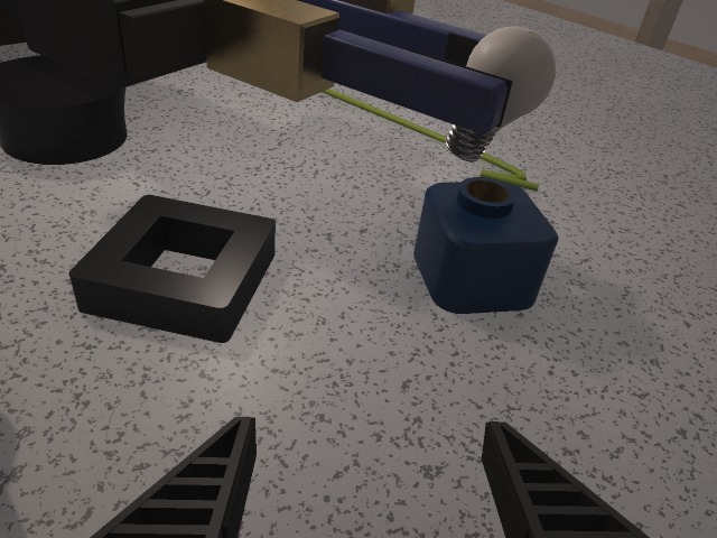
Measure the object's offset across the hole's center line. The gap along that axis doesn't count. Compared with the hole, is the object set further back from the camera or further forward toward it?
Further back
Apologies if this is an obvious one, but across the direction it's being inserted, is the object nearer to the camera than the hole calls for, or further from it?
further
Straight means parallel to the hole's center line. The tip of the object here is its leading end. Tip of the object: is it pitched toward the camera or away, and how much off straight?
Away, 6°
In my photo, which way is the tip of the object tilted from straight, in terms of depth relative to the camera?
Away from the camera
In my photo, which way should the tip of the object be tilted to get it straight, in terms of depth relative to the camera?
Toward the camera
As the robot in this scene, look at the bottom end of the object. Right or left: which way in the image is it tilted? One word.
left
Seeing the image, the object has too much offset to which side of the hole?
The left
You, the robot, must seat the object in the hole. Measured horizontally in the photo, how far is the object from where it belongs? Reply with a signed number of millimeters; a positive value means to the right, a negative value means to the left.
-11.7 mm
